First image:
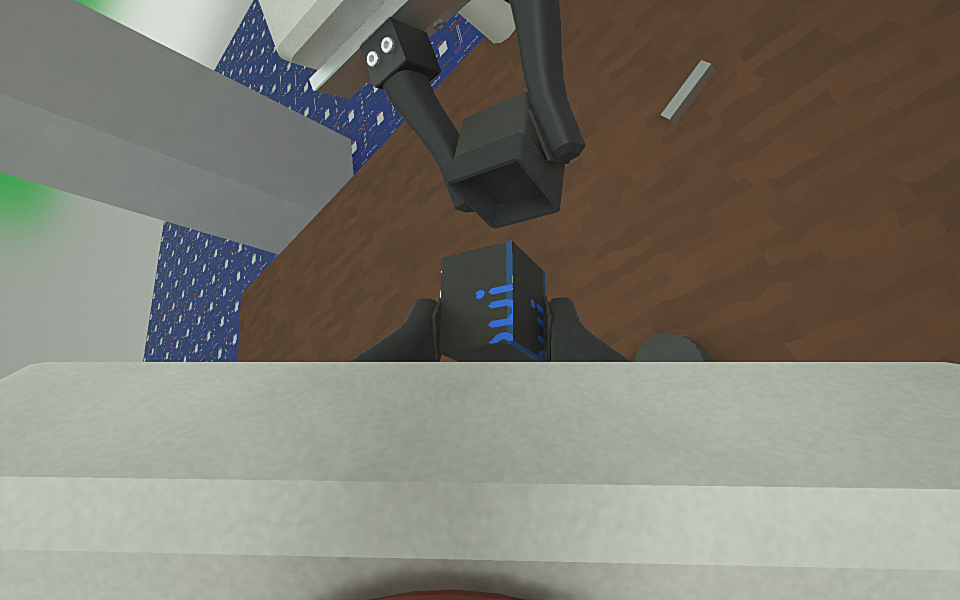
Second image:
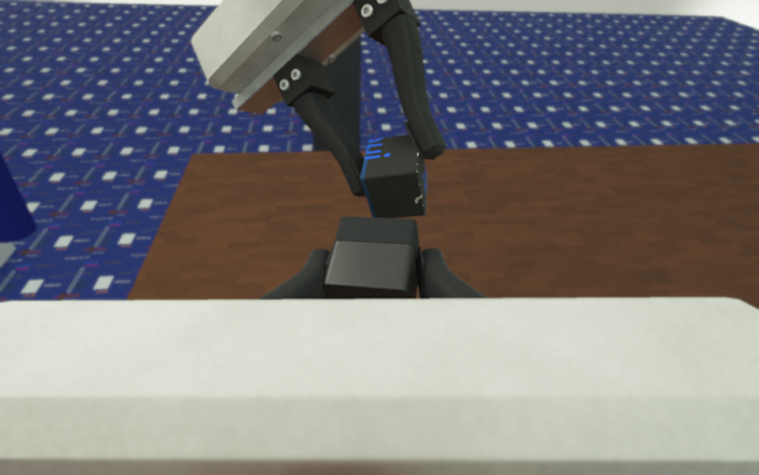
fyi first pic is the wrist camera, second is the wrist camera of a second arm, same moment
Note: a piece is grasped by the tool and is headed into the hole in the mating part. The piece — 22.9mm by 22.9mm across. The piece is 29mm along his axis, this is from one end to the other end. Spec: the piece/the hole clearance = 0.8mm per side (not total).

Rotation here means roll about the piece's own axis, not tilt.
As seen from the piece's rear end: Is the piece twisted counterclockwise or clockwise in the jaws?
Counterclockwise

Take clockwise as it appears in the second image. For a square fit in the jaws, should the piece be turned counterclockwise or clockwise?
Counterclockwise

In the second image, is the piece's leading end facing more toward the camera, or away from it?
Toward
